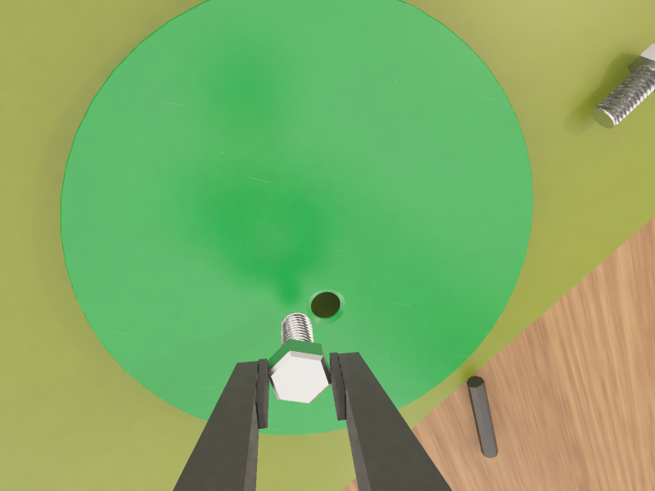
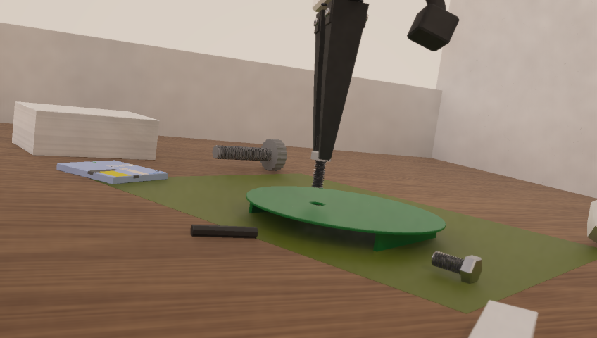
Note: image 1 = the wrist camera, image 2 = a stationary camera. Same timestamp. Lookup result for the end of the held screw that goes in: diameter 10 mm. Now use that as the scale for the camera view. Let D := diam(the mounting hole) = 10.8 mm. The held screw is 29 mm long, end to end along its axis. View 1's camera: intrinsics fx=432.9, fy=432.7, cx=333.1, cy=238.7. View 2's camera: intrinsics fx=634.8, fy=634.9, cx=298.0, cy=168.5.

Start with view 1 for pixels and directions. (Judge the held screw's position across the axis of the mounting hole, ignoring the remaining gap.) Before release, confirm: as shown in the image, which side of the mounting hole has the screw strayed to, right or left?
Left

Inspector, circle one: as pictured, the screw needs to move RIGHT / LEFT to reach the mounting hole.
Right

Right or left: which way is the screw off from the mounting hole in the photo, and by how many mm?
Left, 11.4 mm

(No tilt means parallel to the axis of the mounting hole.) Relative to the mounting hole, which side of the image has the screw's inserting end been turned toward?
Right

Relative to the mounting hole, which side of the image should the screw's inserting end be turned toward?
Left

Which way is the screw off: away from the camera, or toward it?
toward

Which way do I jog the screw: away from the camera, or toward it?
away

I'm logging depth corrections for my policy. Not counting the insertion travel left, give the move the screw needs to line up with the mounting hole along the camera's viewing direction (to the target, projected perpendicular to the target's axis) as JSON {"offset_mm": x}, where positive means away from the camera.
{"offset_mm": 2.6}
